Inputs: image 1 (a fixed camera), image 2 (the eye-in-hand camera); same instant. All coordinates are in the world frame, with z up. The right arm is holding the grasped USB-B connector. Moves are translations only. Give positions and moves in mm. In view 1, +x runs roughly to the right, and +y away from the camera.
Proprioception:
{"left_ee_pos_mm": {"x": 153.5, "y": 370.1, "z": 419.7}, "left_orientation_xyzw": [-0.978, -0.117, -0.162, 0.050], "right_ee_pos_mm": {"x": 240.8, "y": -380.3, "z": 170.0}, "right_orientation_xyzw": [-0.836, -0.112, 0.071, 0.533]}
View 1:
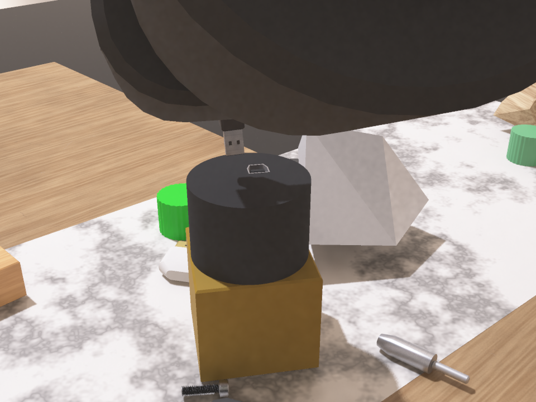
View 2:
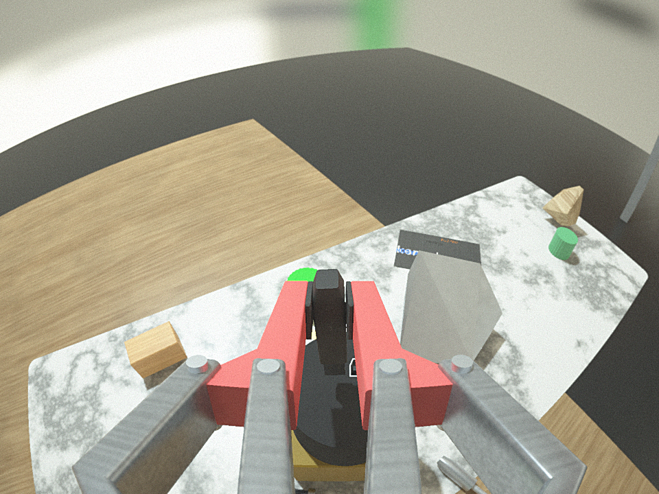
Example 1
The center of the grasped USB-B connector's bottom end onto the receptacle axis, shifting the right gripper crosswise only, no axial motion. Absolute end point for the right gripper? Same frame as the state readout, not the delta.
{"x": 250.2, "y": -371.5, "z": 170.0}
